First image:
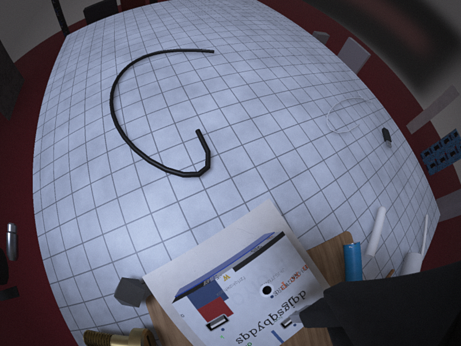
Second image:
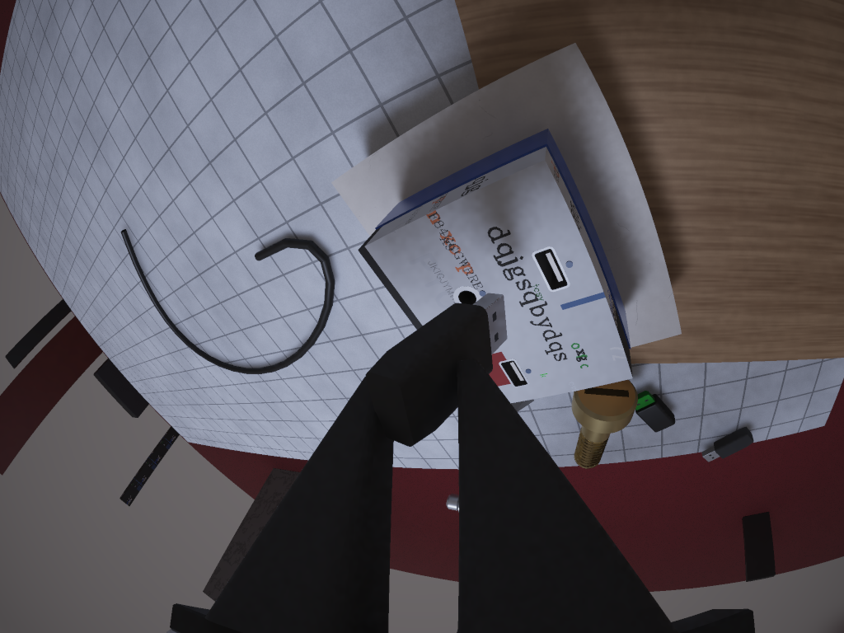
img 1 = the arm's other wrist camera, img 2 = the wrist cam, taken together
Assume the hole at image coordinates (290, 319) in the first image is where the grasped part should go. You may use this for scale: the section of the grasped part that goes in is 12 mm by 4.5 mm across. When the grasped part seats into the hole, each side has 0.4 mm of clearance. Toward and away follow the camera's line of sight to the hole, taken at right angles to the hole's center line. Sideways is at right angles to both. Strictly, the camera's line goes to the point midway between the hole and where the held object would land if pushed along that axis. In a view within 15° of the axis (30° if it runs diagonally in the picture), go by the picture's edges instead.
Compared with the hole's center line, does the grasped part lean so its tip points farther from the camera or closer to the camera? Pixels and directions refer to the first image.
Farther
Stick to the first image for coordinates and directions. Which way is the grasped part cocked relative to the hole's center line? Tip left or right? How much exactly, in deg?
20° left
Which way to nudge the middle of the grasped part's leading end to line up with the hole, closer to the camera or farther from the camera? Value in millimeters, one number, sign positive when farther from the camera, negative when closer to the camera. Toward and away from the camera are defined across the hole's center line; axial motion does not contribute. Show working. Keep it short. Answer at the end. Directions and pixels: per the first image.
The first image: tip at [299, 314], hole at [290, 319]
The second image: tip at [497, 316], hole at [551, 269]
Let g be the gap along the axis, d the offset away from the first image's camera, and s the offset to the right in the first image
s ≈ 5.7 mm
In the first image it looks 1.4 mm out along the axis: 0.56 g + 0.83 d - 0.03 s = 1.4
In the second image it looks 12.2 mm out along the axis: 0.52 g - 0.53 d - 0.67 s = 12.2
Solving: g = 19.4 mm, d = -11.2 mm
Final answer: 11.2
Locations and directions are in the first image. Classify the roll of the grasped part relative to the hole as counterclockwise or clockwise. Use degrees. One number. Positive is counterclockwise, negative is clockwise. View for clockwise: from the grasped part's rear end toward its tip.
-18
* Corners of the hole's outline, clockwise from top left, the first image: [280, 323], [296, 310], [300, 315], [284, 328]
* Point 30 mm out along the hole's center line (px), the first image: [315, 338]
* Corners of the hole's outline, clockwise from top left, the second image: [533, 254], [551, 248], [568, 285], [551, 290]
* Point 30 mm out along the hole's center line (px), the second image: [545, 342]
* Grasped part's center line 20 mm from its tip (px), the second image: [454, 355]
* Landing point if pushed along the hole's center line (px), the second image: [508, 274]
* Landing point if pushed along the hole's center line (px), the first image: [284, 304]
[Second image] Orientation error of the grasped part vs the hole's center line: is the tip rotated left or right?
Right
